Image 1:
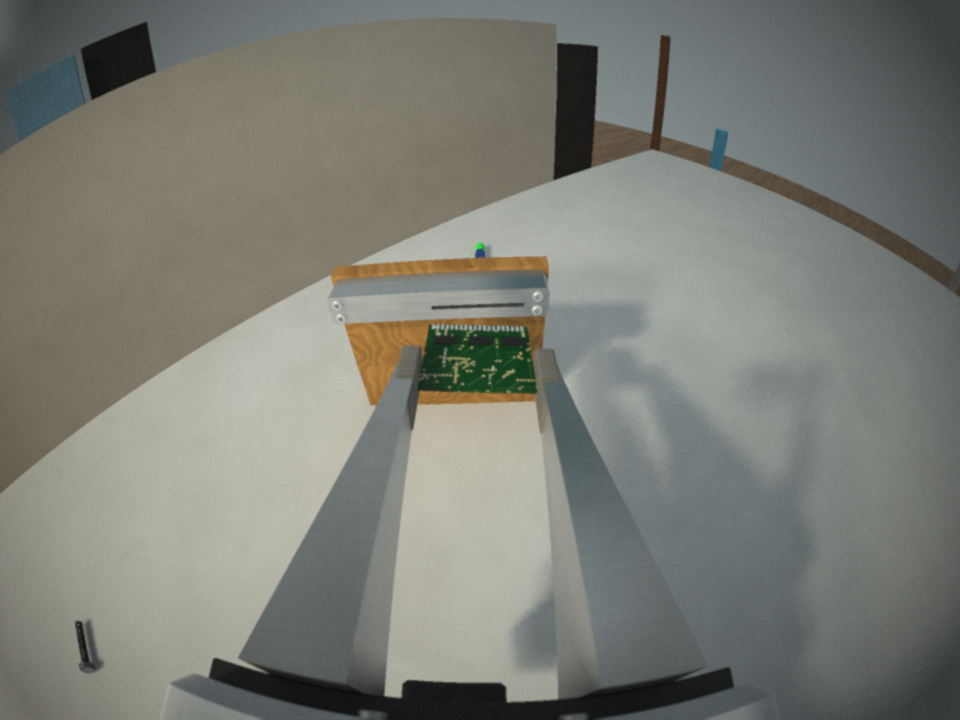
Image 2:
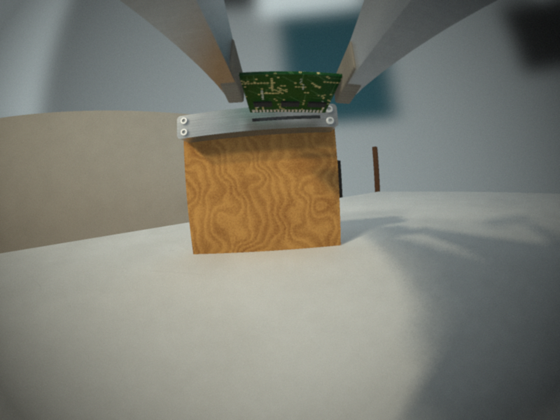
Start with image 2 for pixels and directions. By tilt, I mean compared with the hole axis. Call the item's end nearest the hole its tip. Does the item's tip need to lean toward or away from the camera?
It needs to lean away from the camera.

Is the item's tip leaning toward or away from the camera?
It's leaning toward the camera.

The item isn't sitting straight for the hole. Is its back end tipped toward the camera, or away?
Away

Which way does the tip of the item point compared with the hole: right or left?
Right

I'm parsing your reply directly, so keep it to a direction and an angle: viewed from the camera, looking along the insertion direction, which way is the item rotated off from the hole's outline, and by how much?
clockwise 3°

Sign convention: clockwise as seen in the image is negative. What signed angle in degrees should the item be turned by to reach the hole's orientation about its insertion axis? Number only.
3

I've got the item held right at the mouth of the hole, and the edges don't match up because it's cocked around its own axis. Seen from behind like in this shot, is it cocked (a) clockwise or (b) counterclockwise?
a
